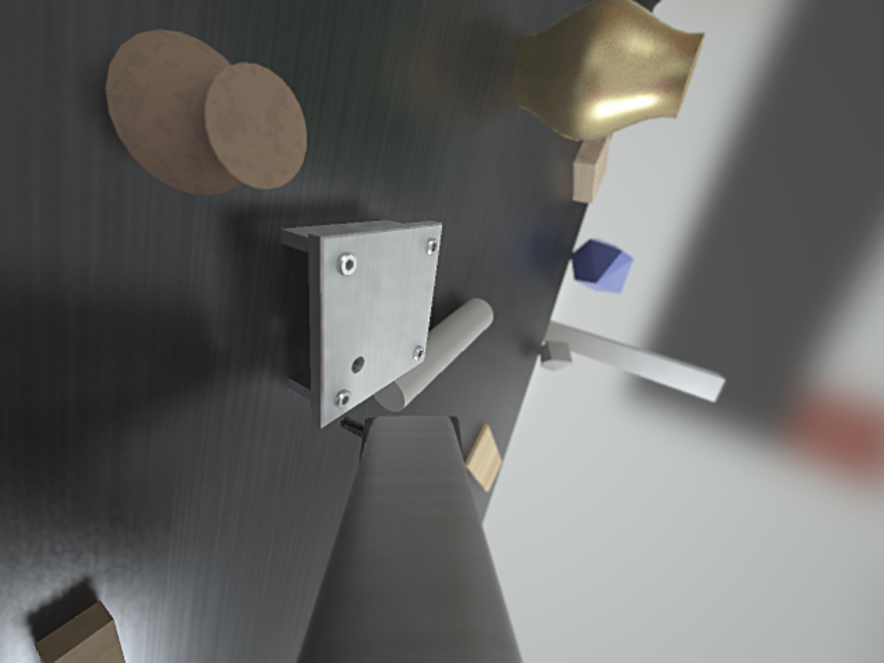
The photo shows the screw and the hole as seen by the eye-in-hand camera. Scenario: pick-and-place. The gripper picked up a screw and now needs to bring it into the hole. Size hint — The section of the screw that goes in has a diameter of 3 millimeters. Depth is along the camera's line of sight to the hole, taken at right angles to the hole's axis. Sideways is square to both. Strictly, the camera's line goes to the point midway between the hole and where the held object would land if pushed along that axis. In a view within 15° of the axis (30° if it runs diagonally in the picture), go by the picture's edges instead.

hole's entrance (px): [358, 364]
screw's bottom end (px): [344, 421]
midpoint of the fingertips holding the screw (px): [412, 445]
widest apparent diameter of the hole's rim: 19 px
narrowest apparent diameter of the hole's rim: 11 px
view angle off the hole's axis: 55 degrees
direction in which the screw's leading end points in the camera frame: [-0.85, -0.28, 0.45]

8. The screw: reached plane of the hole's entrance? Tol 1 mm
yes
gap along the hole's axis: 0.2 mm
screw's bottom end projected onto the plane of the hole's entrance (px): [343, 420]

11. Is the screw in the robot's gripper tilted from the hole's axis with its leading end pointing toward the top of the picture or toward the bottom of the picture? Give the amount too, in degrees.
down, 2 degrees

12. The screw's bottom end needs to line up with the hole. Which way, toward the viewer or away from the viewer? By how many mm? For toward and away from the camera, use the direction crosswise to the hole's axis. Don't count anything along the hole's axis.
toward, 6.7 mm

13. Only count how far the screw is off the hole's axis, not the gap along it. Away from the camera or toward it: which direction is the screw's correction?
Toward the camera.

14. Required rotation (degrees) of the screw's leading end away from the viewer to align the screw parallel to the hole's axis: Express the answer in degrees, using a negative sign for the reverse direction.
-3
